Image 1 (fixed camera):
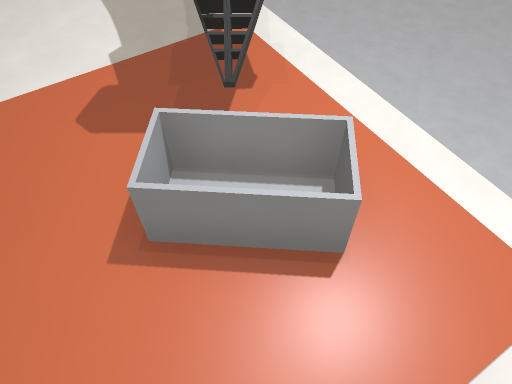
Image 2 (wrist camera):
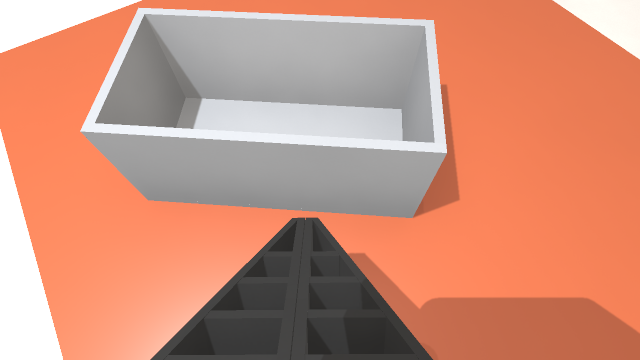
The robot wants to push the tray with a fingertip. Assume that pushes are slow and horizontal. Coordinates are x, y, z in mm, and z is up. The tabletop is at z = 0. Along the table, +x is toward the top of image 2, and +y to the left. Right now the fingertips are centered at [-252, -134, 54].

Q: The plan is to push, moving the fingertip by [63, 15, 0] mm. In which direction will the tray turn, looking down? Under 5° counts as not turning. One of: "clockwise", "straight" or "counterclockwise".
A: straight

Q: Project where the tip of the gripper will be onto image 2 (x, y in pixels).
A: [271, 91]

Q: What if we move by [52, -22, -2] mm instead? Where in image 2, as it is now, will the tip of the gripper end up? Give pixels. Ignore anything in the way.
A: [365, 115]

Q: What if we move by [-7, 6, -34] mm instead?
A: [293, 287]
